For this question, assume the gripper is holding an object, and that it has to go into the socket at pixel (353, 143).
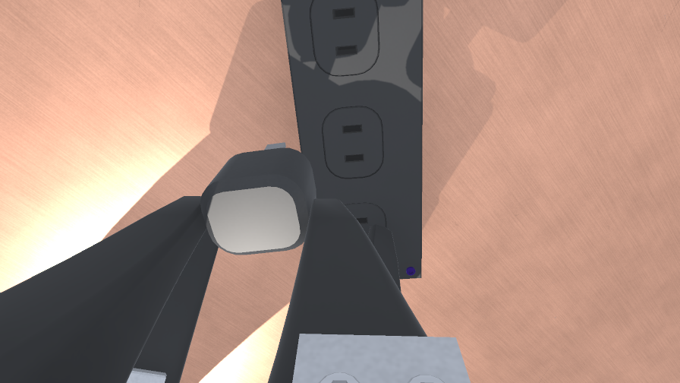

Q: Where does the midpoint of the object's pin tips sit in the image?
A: (280, 162)
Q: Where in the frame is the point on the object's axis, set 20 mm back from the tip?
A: (270, 185)
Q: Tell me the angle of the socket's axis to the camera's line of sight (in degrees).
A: 18.1
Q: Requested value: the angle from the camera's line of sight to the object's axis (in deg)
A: 22.7
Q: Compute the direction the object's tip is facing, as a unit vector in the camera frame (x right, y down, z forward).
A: [0.03, -0.43, 0.90]
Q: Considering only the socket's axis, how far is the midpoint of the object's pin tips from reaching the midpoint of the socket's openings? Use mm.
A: 27 mm
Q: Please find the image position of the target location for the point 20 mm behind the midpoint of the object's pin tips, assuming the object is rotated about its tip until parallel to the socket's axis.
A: (270, 185)
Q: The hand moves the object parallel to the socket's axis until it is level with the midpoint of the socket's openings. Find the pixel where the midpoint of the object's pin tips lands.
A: (290, 138)
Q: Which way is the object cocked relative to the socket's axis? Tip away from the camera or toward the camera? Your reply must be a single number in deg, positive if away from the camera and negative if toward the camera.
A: +0.1
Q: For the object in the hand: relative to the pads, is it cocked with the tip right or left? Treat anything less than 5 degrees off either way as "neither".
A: neither
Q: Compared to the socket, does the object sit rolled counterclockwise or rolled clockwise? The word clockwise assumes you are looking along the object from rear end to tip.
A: Counterclockwise
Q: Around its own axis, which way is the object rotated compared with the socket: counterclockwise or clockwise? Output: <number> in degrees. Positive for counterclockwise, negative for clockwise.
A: +3.2
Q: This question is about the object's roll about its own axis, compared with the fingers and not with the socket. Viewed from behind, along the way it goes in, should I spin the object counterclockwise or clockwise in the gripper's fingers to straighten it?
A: clockwise
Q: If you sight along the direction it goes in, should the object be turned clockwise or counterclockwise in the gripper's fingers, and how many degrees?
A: Clockwise, 8.7 degrees
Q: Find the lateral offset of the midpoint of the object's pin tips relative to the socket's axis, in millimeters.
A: 26
